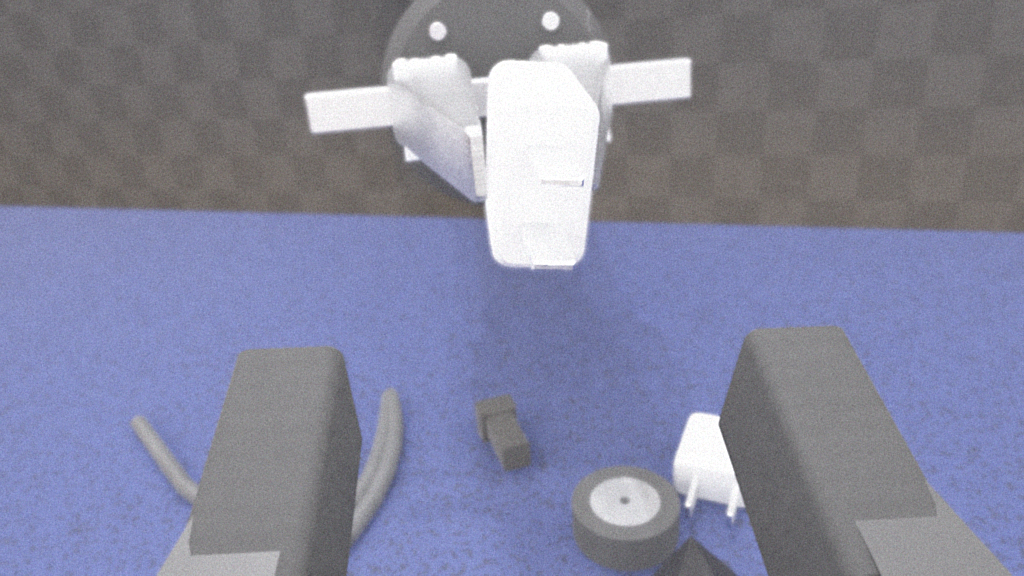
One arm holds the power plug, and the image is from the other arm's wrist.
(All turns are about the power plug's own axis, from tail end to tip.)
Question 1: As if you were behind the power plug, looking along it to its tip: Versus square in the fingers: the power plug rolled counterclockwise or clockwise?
Counterclockwise

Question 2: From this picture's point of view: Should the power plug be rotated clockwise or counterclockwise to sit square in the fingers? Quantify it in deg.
8° counterclockwise
